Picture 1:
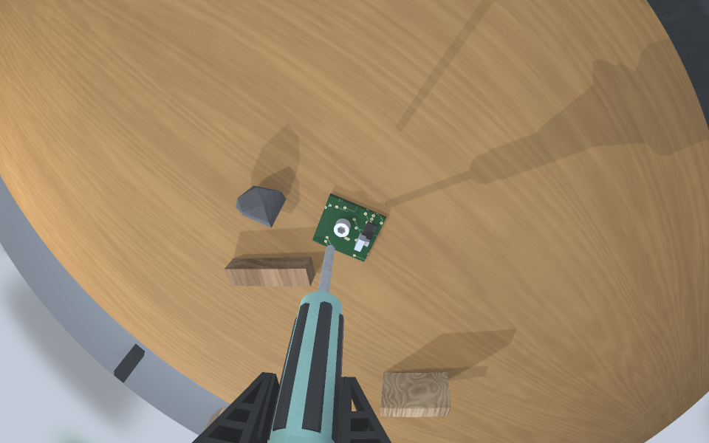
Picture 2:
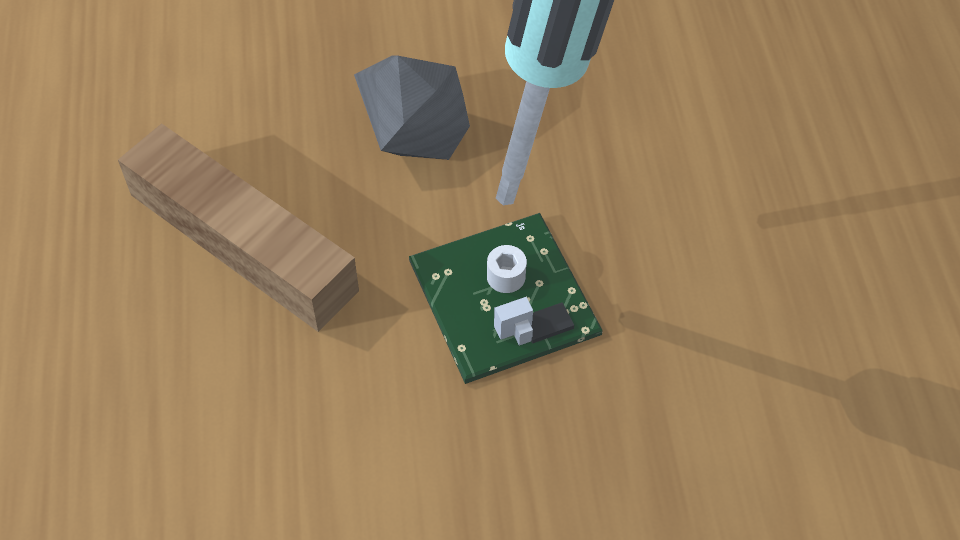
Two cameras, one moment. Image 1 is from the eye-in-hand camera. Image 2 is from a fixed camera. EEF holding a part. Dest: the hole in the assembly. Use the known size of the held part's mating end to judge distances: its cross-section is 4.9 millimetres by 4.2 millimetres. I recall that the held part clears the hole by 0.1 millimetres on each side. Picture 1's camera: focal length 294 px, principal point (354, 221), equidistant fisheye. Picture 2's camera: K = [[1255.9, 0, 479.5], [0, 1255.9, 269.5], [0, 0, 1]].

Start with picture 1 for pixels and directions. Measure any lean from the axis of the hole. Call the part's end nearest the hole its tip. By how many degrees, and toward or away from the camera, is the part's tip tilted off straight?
5.6 degrees, away from the camera.
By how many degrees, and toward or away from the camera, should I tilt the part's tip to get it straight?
5.6 degrees, toward the camera.
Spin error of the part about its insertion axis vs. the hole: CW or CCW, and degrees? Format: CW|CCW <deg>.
CCW 21.9
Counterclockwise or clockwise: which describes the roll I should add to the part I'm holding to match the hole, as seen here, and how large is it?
Clockwise, 21.9°.
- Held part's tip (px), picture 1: (330, 248)
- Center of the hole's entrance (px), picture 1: (341, 230)
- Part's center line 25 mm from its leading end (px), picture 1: (326, 272)
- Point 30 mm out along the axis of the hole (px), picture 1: (331, 256)
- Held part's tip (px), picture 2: (505, 197)
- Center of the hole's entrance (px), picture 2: (506, 261)
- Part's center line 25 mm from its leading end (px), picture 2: (524, 133)
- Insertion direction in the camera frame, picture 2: [-0.01, 0.54, 0.84]
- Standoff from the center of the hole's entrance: 23 mm
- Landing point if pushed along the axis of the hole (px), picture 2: (503, 254)
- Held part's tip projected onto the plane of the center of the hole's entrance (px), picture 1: (338, 229)
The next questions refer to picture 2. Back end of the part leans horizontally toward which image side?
Right
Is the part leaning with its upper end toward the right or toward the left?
Its upper end is leaning toward the right.
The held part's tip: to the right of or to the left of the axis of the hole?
Left
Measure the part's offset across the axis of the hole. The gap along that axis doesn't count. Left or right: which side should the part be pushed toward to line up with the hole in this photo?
right
